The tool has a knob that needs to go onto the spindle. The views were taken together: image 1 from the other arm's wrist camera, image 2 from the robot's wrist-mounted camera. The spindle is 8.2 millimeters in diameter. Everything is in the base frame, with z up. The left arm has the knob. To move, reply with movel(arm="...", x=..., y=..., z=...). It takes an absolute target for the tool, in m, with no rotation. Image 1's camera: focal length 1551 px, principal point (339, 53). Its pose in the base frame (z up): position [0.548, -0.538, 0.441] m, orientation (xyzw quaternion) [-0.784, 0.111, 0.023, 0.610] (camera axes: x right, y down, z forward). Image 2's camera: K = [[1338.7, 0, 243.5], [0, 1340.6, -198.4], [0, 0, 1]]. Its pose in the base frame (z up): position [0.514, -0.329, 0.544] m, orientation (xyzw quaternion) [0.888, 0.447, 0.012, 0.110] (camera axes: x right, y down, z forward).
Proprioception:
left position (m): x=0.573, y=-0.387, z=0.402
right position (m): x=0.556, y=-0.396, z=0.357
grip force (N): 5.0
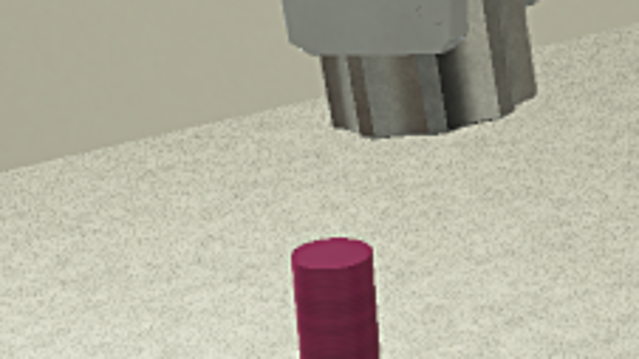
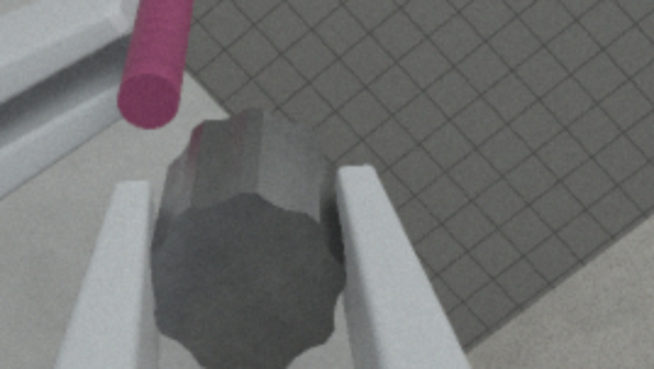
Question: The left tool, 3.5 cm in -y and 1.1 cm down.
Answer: movel(arm="left", x=0.573, y=-0.422, z=0.391)
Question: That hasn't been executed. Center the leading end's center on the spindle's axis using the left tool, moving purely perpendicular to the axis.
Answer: movel(arm="left", x=0.560, y=-0.395, z=0.403)
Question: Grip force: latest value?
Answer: 5.0 N
